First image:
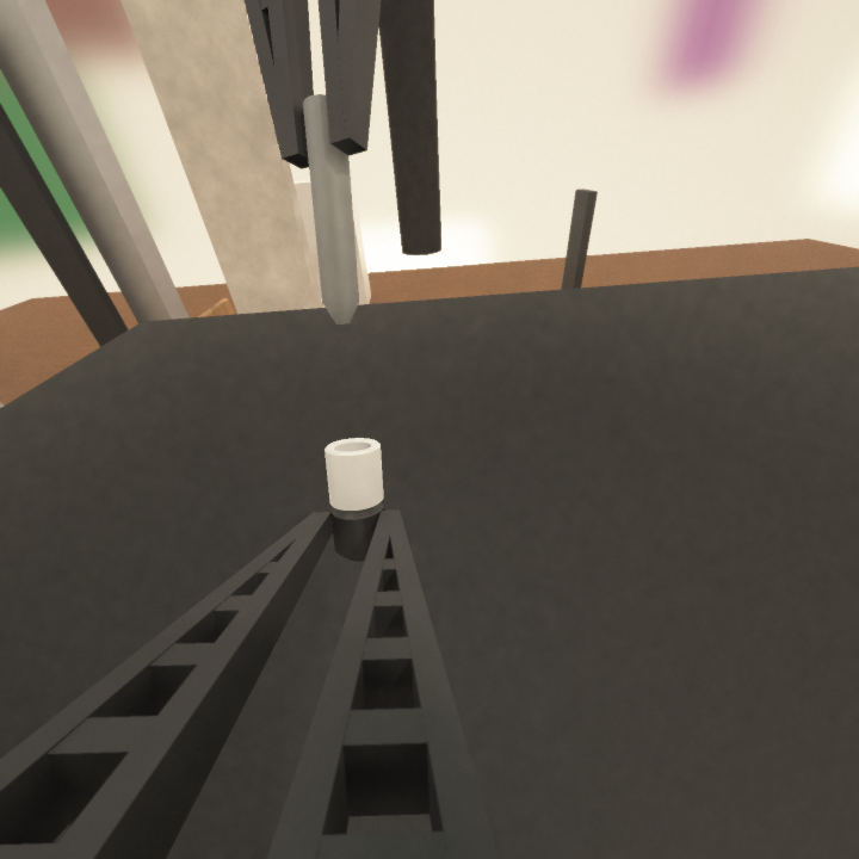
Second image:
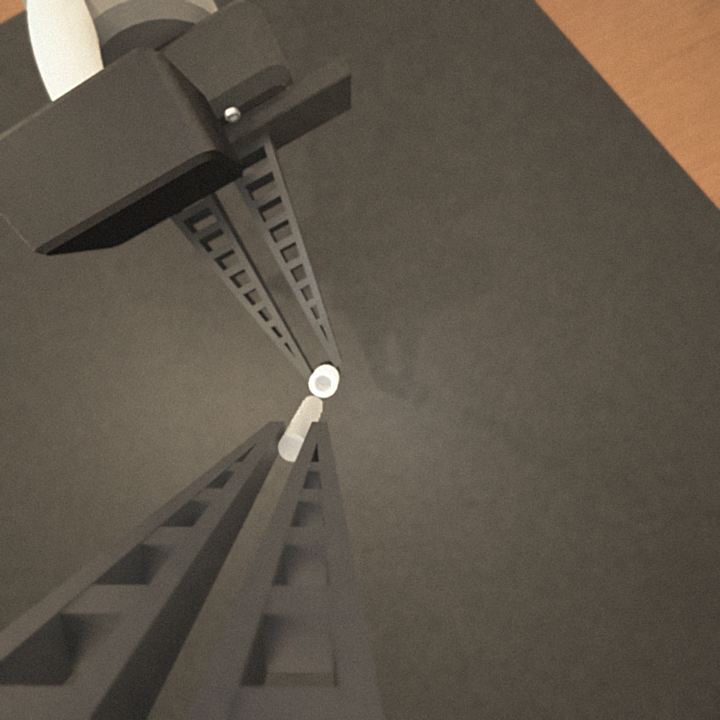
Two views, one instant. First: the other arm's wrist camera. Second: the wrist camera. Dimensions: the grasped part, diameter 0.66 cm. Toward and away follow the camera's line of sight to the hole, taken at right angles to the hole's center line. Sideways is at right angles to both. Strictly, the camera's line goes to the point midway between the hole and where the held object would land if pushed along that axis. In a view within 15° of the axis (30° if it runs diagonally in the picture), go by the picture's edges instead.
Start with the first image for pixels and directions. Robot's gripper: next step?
It's lined up and straight, so guide it straight in.
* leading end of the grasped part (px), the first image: [342, 324]
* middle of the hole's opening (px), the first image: [352, 445]
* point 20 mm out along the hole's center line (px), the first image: [344, 342]
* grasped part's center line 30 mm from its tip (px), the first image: [326, 132]
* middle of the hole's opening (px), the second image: [322, 384]
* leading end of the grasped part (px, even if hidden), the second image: [314, 402]
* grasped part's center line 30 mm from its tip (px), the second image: [296, 441]
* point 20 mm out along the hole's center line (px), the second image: [315, 399]
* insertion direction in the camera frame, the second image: [0.00, -0.18, 0.98]
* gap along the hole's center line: 23.1 mm
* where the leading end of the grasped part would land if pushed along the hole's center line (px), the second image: [322, 384]
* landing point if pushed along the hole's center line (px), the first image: [352, 445]
